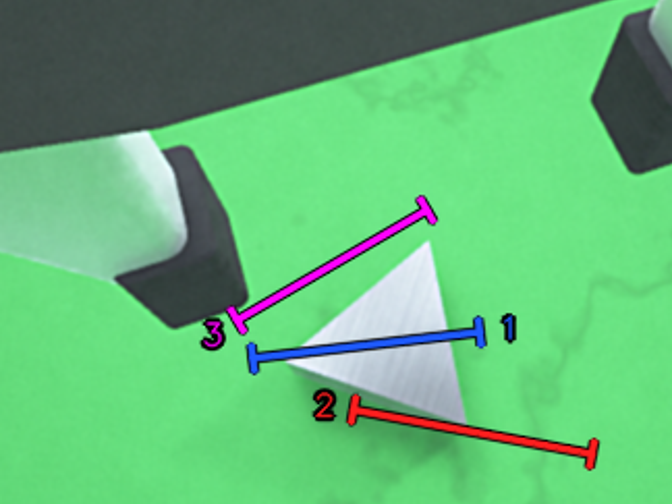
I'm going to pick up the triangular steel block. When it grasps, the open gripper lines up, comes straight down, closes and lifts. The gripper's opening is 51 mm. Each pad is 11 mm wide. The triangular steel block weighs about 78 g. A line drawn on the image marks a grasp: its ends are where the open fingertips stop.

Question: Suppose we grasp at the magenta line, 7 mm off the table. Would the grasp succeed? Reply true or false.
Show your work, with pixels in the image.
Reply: Open fingertips: (237, 320) and (426, 210)
Way in: clear.
Between the pads: nothing. They close 4 mm to the side of it.
Answer: false
